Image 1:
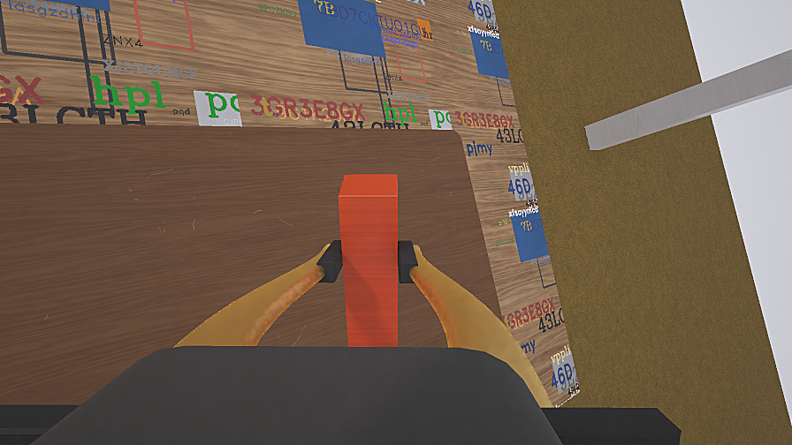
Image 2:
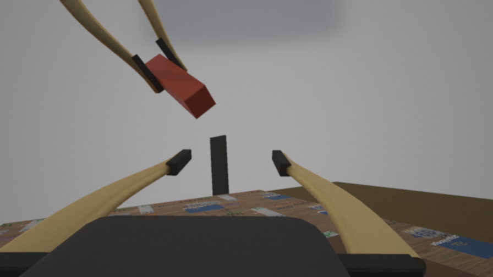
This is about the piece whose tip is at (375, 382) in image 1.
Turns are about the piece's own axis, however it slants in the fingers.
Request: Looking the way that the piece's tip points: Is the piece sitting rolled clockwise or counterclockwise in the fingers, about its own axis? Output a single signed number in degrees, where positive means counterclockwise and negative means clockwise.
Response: 0

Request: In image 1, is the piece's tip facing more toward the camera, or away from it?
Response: away

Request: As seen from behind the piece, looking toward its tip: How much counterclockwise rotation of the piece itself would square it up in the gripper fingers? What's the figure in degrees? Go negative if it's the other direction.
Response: 0
